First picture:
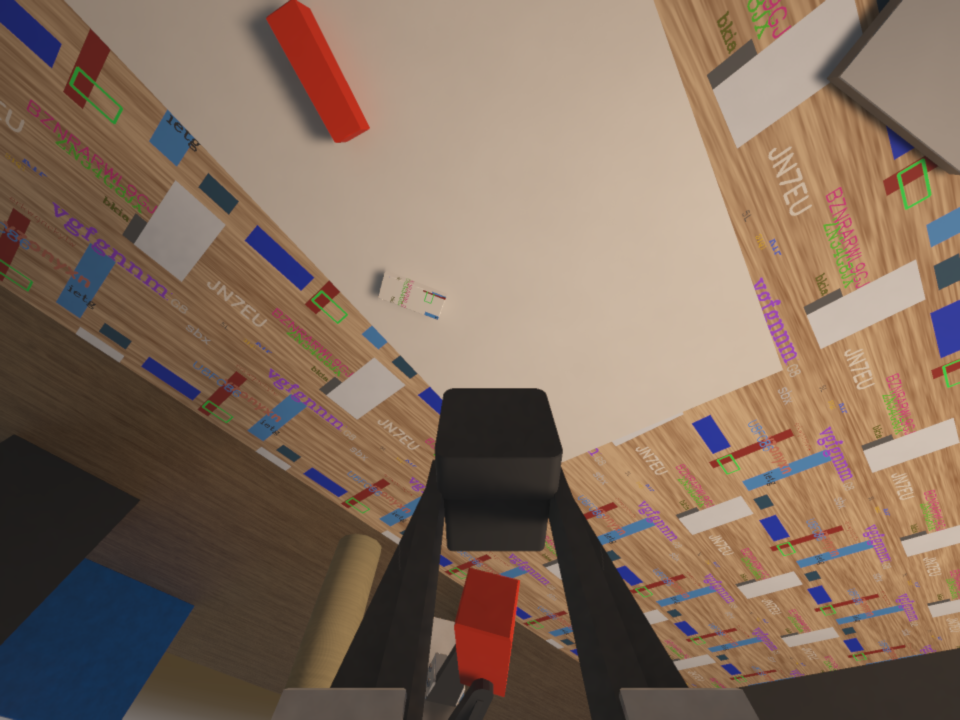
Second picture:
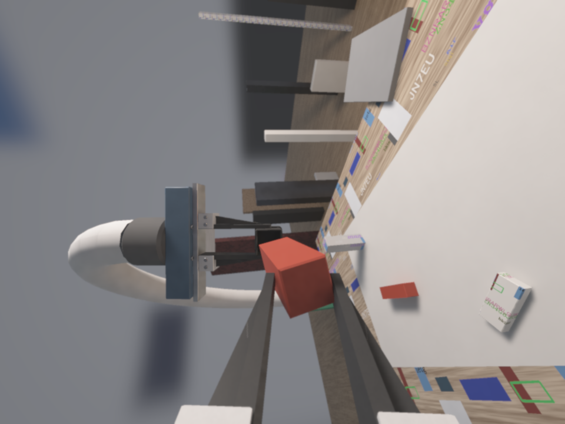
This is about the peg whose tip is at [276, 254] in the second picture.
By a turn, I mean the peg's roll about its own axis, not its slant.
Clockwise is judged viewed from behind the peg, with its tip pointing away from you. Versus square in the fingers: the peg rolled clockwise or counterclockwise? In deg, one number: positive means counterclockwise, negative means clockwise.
14
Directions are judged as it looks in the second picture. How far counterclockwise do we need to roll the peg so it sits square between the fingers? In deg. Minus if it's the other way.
-14
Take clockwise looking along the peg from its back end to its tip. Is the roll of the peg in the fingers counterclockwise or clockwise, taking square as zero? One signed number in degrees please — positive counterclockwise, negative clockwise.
14
